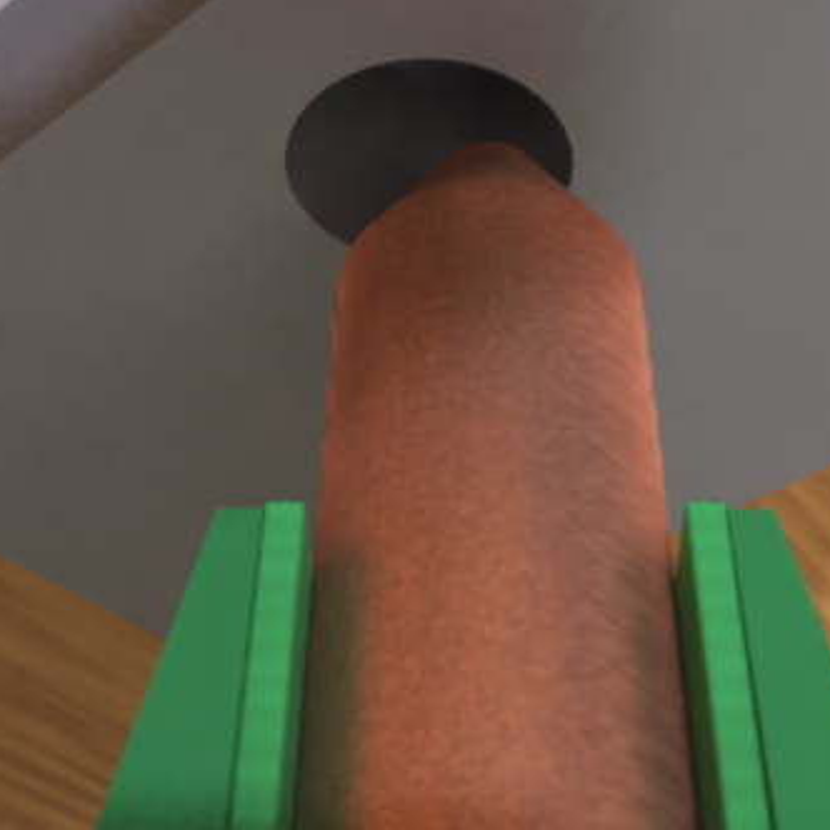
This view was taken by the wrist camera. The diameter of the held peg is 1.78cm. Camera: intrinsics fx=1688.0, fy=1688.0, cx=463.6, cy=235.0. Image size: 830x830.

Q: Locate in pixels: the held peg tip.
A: [486, 181]
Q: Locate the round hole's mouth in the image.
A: [429, 167]
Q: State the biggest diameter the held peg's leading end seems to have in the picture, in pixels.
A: 103 px
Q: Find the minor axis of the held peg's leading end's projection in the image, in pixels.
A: 78 px
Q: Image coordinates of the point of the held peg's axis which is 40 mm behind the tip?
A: [495, 753]
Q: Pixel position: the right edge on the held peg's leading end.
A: [538, 181]
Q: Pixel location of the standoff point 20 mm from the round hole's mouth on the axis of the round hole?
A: [422, 422]
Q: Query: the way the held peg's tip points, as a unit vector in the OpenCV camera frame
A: [0.00, -0.67, 0.74]
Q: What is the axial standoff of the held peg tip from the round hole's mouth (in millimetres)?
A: 1.4 mm
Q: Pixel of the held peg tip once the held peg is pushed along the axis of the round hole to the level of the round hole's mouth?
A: [486, 166]
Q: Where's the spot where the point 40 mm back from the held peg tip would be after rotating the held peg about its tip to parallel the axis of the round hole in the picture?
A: [490, 790]
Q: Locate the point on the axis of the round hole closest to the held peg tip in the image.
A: [428, 182]
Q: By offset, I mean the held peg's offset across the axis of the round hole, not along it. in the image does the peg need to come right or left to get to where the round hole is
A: left
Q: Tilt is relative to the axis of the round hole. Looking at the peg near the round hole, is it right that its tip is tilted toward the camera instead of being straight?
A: No
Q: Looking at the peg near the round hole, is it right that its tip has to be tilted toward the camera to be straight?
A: Yes
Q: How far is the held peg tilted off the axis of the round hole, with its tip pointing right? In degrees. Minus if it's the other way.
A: 0
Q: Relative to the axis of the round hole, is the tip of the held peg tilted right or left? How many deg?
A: 0 degrees
